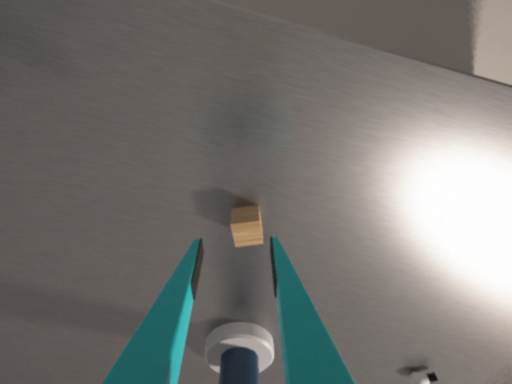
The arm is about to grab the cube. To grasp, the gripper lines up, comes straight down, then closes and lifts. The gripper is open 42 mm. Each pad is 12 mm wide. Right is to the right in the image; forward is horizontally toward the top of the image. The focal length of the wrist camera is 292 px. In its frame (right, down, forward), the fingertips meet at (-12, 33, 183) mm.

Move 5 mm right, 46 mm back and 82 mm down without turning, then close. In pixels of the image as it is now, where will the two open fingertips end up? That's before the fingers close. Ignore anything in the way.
(224, 226) and (268, 225)

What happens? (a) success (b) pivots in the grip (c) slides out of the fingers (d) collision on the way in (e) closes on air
a

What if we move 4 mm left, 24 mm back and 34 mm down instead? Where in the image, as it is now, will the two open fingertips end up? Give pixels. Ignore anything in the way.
(206, 241) and (261, 240)

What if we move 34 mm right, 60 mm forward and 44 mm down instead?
(256, 130) and (319, 128)
